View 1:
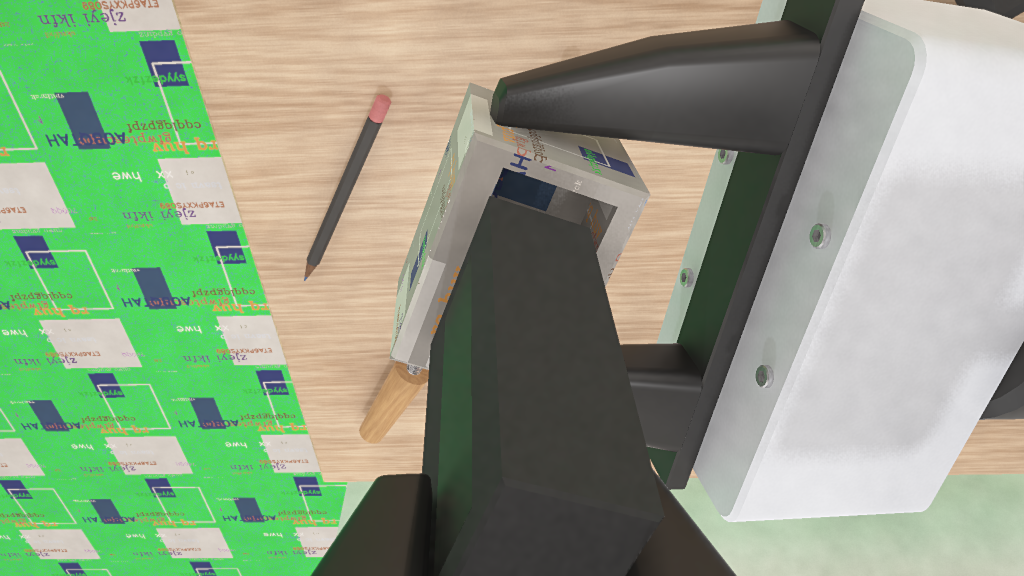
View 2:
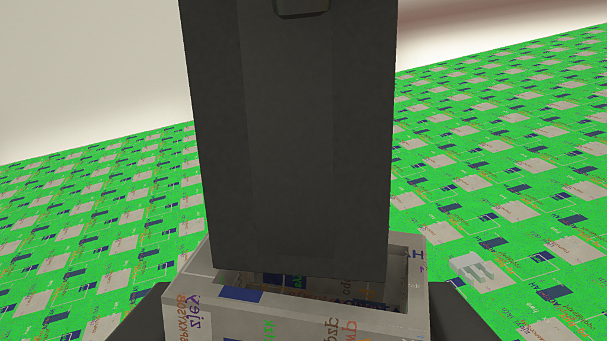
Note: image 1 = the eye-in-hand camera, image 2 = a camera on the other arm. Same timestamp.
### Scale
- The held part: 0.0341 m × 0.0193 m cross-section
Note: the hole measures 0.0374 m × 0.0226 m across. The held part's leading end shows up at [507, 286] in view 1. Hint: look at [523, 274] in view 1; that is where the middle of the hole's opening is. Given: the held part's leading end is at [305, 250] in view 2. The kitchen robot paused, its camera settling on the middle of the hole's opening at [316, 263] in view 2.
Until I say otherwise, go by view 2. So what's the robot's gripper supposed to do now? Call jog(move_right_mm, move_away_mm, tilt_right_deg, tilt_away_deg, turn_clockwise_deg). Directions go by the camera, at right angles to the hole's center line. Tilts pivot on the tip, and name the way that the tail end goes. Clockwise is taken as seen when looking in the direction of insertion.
jog(2.5, -2.8, 4, -1, 1)
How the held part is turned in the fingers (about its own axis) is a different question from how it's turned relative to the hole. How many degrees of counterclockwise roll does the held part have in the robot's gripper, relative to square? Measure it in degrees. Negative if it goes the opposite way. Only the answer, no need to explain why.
-22
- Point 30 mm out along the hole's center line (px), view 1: [538, 361]
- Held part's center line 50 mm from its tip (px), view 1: [520, 478]
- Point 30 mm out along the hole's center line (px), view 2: [324, 127]
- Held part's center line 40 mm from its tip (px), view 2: [298, 60]
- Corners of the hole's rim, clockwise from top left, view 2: [246, 224], [408, 246], [407, 314], [211, 283]
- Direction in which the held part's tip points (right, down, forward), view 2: [0.03, 0.91, 0.41]
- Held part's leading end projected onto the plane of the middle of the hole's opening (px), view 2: [305, 255]
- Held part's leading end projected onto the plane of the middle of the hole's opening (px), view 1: [506, 283]
